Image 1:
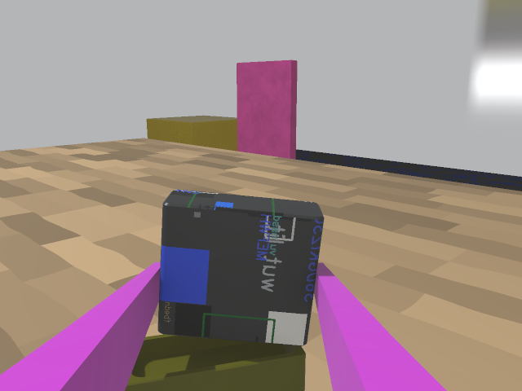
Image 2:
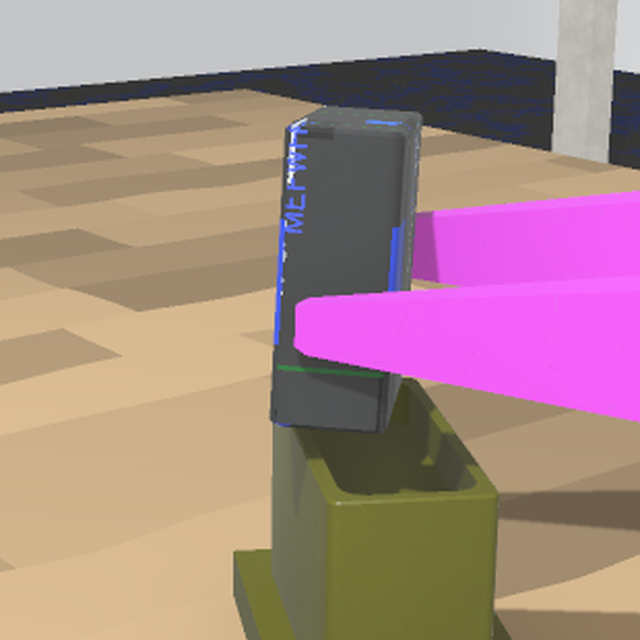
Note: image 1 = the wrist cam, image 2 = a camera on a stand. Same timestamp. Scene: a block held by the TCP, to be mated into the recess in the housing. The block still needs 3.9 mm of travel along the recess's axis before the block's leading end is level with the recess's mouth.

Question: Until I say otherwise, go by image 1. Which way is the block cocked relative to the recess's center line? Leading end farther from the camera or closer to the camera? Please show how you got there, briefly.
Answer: Leading end at (233, 326)
30 mm back along its center line: (240, 246)
If it were straight, that would be at (232, 245)
The difference has a component of 1.2 px closer to the camera
At about 1.03 px/mm, that's 1.2 / 1.03 = 1.2 mm
Its top leans asin(1.2 / 30) = 2° that way, so its leading end points farther from the camera
Answer: Farther
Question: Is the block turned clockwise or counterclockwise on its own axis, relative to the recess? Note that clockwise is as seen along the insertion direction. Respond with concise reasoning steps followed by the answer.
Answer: Across its leading end, its midline runs from (163, 320) to (303, 332)
Matched to the recess, that would run from (162, 331) to (299, 322)
So it's rolled about 16° clockwise
Answer: Clockwise
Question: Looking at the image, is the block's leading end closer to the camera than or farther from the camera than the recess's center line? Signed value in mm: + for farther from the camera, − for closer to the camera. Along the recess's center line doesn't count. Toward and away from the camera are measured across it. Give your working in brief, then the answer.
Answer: Image 1: leading end at (233, 326), recess at (212, 346)
Image 2: leading end at (342, 395), recess at (377, 433)
Let g be the gap along the axis, d the offset away from image 1's camera, and s the offset to the right in image 1
s ≈ 7.4 mm
In image 1 it looks 6.2 mm out along the axis: 0.85 g + 0.53 d - 0.01 s = 6.2
In image 2 it looks -5.9 mm across the axis (right is positive): -1.0 d - 0.02 s = -5.9
Solving: g = 3.8 mm, d = 5.8 mm
Answer: +5.8
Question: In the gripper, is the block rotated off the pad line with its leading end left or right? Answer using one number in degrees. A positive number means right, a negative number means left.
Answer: -5
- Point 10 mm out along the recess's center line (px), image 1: (211, 319)
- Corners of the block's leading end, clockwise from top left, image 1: (168, 308), (301, 320), (305, 346), (158, 333)
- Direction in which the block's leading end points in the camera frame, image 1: [-0.09, 0.96, 0.26]
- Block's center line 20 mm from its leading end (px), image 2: (349, 275)
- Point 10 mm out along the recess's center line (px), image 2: (378, 374)
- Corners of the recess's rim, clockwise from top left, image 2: (287, 385), (406, 381), (482, 489), (342, 496)
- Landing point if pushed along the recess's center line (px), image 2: (341, 417)
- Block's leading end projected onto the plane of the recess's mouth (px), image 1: (233, 336)
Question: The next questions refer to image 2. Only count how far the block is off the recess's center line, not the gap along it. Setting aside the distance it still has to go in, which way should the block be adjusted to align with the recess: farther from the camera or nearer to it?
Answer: Nearer
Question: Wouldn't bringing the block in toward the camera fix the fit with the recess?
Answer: Yes
